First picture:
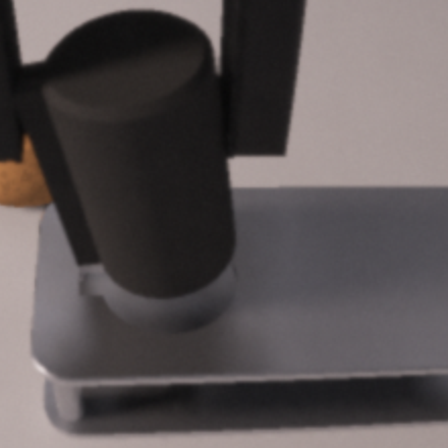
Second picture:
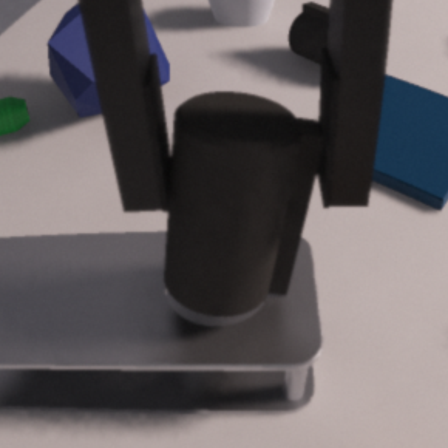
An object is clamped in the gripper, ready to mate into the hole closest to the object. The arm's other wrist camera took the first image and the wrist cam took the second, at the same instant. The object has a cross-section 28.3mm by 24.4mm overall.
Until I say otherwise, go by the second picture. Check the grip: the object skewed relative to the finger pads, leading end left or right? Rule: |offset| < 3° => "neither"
left
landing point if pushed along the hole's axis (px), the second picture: [216, 297]
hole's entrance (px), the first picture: [169, 278]
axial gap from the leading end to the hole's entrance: 0.49 cm
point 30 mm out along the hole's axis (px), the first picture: [167, 149]
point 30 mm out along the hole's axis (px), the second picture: [213, 186]
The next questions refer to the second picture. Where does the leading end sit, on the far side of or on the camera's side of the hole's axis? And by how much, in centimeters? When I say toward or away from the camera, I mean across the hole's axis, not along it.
0.34 cm to the camera's side
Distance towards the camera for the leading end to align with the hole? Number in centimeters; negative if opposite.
-0.34
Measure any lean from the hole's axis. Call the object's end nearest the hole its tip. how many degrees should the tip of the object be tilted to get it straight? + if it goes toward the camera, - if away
-4°
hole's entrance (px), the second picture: [217, 286]
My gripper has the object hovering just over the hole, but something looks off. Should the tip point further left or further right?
Further right.
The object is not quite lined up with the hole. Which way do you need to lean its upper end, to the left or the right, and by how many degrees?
To the left, 8°
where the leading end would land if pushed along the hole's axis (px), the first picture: [168, 263]
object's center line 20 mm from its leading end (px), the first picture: [151, 168]
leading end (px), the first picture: [168, 245]
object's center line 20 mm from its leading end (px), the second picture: [226, 212]
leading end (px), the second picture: [216, 283]
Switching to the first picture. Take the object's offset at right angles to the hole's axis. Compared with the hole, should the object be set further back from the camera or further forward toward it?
Further forward
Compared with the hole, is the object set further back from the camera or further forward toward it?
Further back
